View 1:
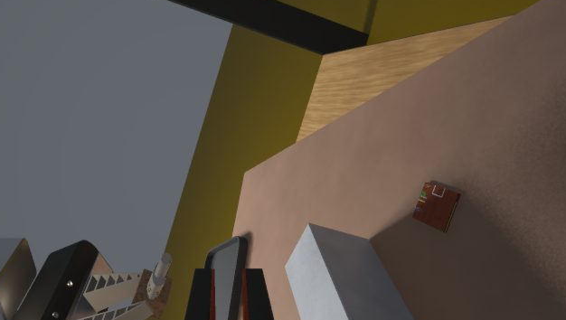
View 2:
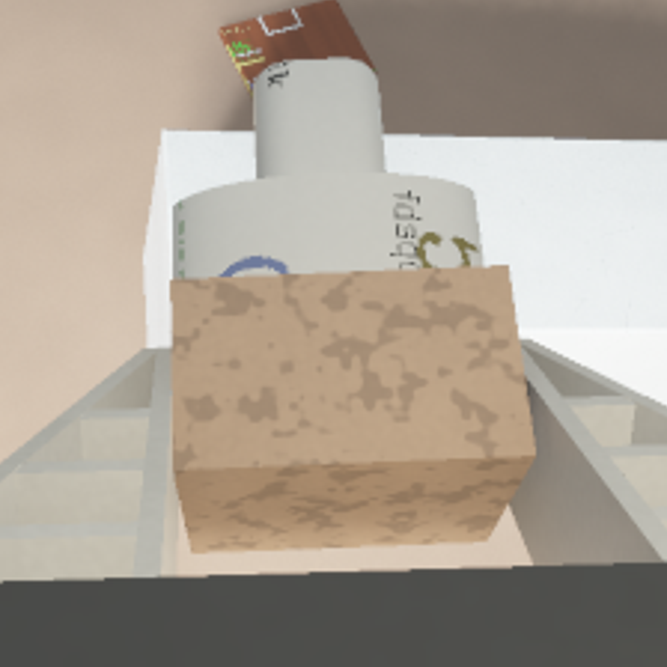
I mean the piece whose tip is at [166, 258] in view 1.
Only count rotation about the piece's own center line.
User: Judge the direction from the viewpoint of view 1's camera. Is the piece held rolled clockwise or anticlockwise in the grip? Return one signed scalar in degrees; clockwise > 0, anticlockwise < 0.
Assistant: 2
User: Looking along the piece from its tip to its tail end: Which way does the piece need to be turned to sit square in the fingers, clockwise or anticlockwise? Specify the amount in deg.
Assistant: Anticlockwise, 2°
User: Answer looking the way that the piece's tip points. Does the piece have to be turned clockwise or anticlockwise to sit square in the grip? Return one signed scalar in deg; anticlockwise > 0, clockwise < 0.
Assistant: -2
